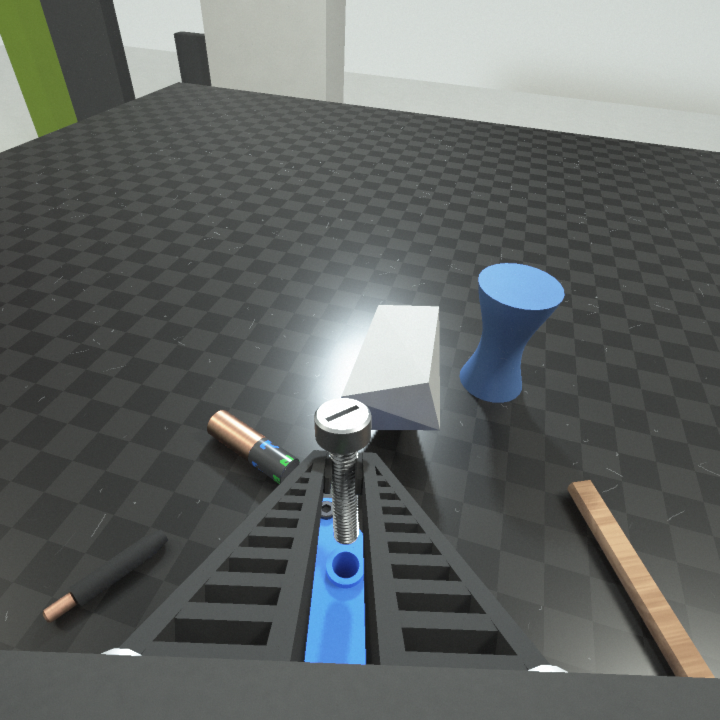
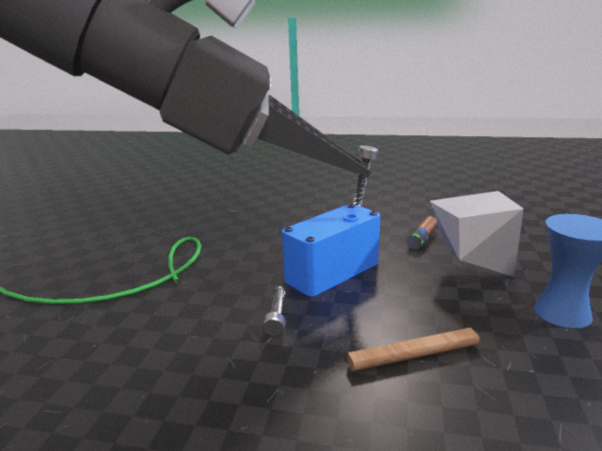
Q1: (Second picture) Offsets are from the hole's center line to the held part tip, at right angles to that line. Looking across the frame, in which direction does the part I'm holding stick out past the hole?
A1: To the right.

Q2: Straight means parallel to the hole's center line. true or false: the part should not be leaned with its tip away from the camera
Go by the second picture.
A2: false

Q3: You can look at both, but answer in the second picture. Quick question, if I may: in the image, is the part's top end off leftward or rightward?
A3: It is off 11° rightward.

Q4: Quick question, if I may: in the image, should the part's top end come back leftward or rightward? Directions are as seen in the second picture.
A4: It should come back 11° leftward.

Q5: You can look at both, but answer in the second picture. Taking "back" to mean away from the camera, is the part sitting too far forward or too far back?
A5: too far back
